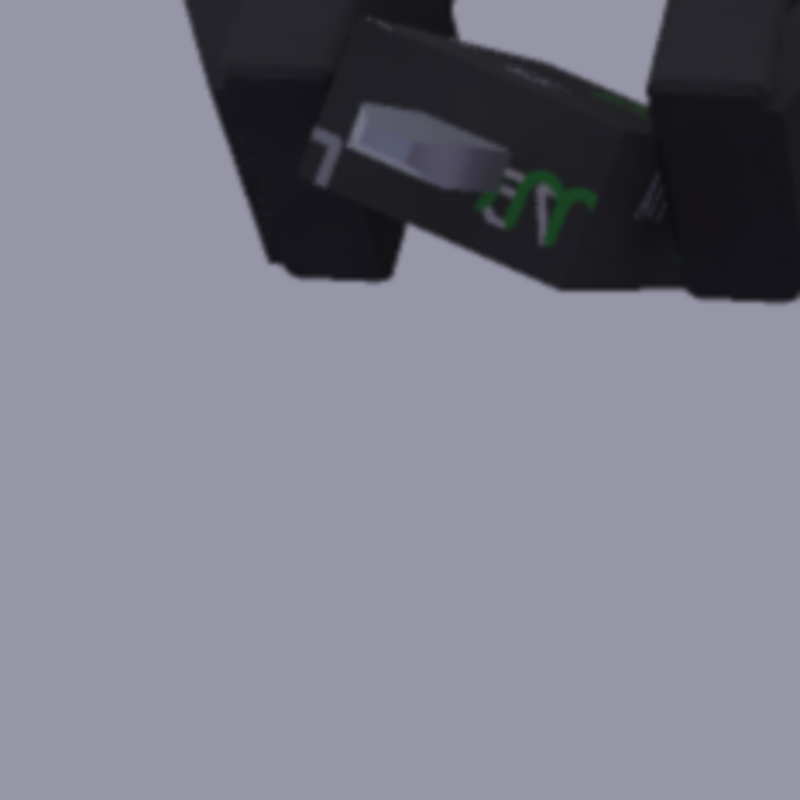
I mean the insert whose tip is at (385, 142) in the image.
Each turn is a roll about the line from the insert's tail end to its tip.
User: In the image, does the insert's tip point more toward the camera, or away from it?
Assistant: Toward

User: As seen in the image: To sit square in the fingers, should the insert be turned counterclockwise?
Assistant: Yes
